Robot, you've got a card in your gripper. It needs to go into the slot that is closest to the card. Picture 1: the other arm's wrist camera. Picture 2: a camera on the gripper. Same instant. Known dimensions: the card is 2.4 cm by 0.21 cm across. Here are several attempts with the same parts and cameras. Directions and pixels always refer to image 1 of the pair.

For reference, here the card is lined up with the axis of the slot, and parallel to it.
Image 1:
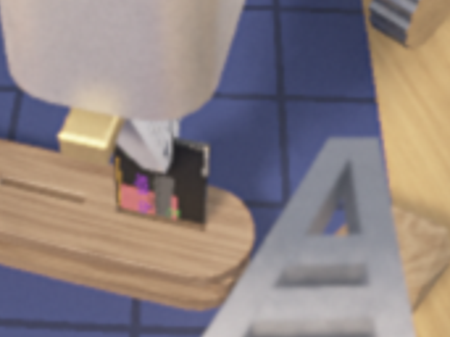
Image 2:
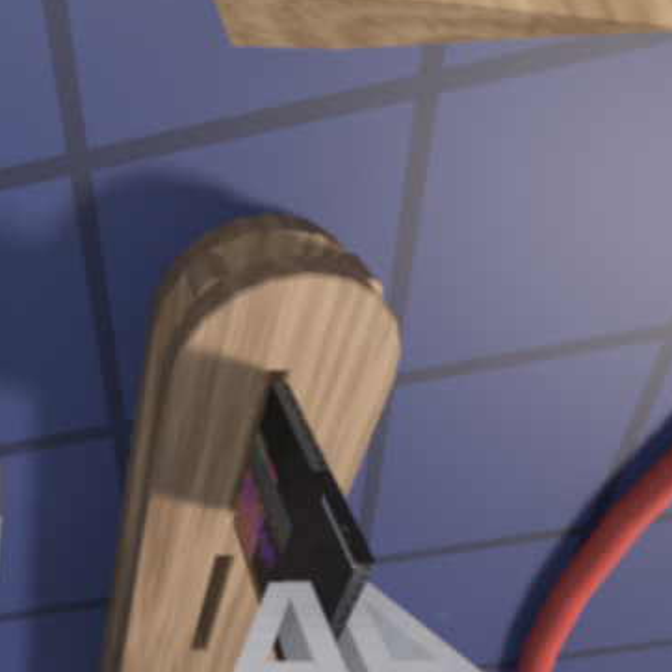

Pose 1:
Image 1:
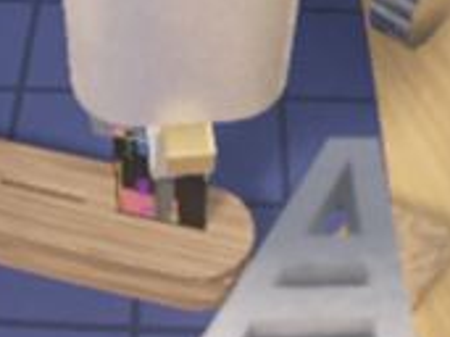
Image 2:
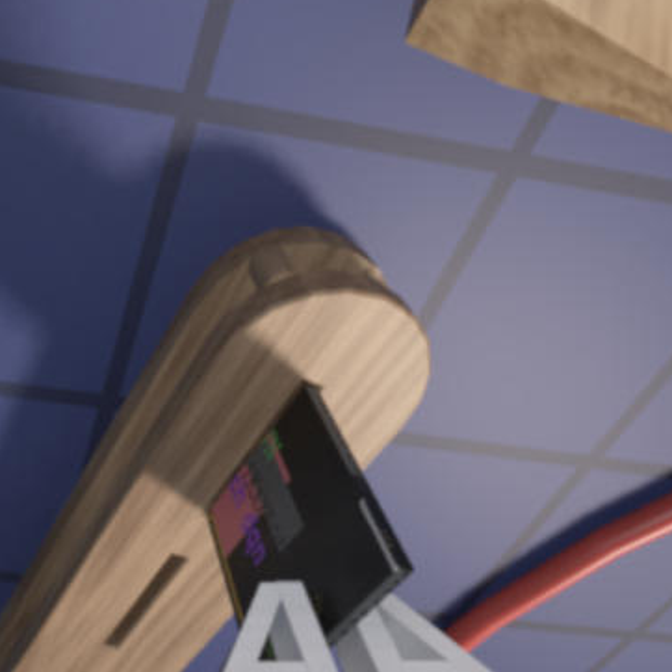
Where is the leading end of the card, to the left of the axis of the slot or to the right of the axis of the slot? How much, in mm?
right, 0.1 mm

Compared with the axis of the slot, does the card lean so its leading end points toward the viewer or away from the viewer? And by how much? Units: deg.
0°

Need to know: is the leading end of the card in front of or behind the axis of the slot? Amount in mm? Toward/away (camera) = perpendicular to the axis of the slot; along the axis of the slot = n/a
in front, 0.1 mm

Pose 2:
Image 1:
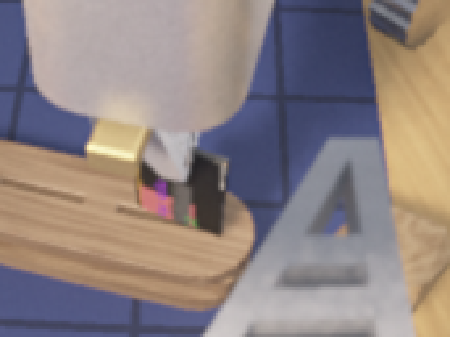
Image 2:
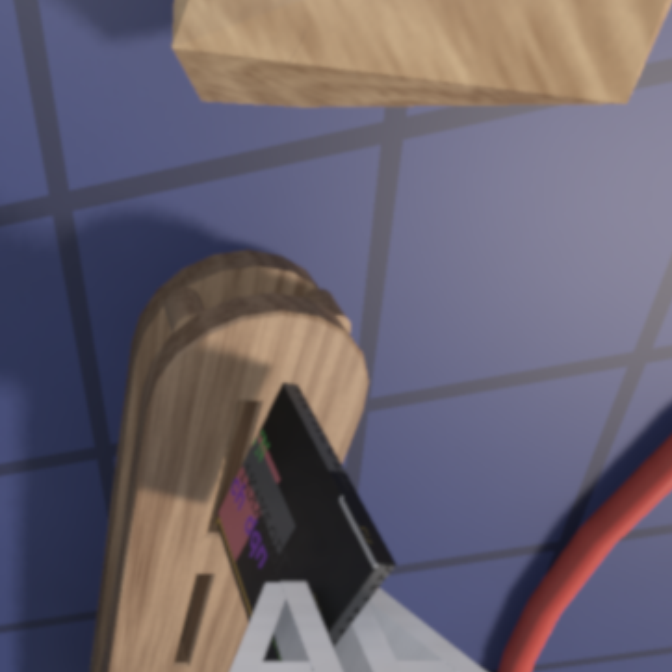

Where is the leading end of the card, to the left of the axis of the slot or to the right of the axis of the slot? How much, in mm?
right, 4.9 mm

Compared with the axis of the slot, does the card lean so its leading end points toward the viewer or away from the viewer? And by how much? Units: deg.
away, 1°

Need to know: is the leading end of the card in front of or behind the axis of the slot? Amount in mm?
in front, 2.6 mm

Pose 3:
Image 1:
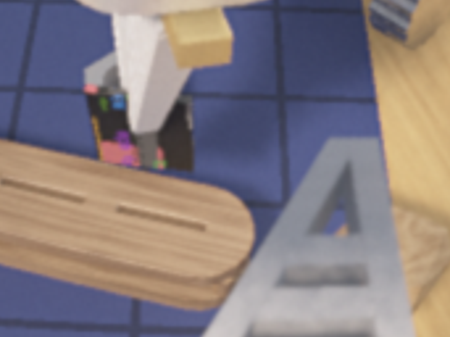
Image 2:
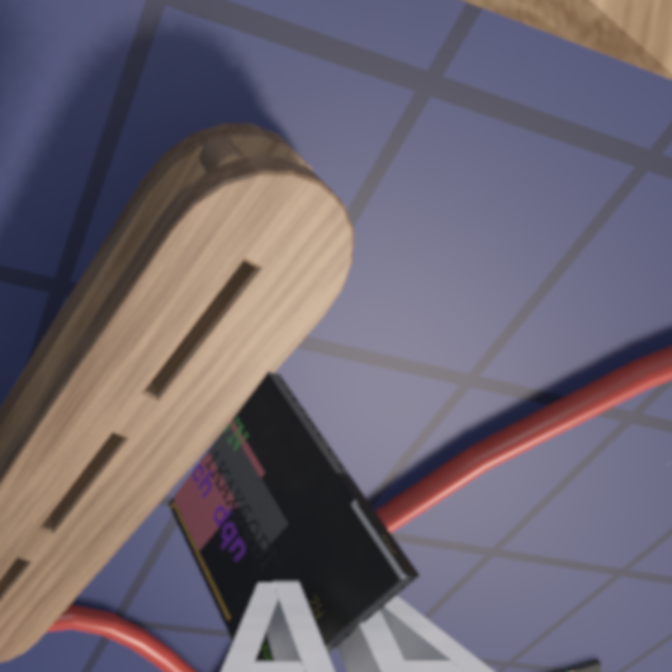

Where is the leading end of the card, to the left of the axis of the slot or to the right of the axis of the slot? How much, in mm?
left, 3.5 mm

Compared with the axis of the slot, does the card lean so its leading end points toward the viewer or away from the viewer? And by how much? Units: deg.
away, 9°

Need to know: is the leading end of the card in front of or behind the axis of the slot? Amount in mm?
behind, 1.2 mm

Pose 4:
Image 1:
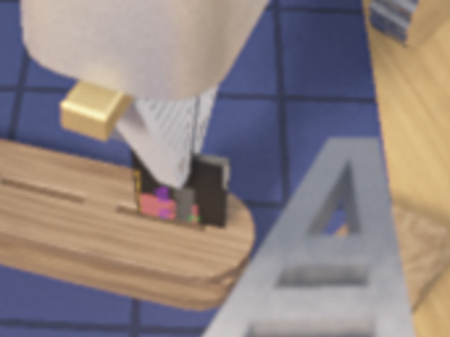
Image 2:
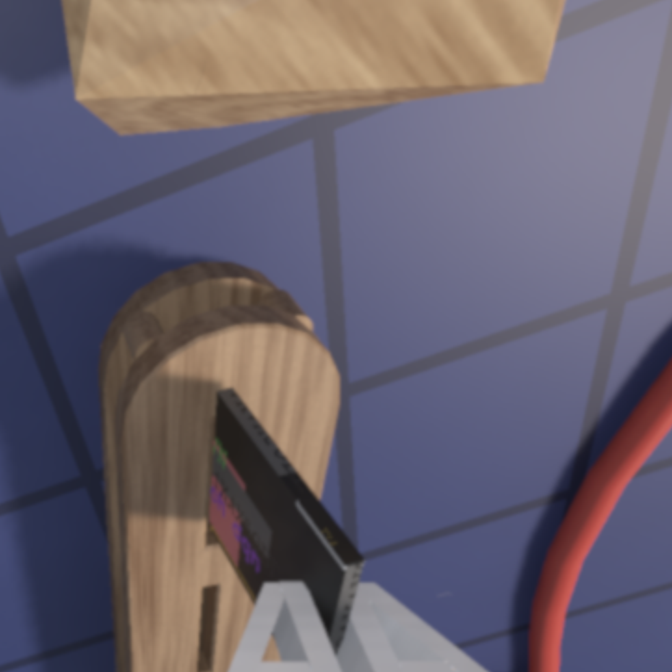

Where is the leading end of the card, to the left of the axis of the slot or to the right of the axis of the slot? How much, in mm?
right, 5.5 mm

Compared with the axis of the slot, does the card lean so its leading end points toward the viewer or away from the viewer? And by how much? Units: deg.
away, 6°

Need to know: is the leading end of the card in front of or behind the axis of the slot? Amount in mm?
in front, 0.9 mm
